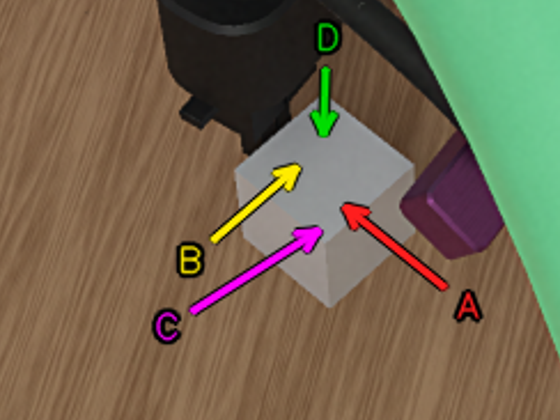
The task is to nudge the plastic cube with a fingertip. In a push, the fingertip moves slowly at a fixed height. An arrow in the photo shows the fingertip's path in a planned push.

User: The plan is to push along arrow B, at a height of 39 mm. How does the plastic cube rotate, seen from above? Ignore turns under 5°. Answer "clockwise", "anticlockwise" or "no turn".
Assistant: clockwise
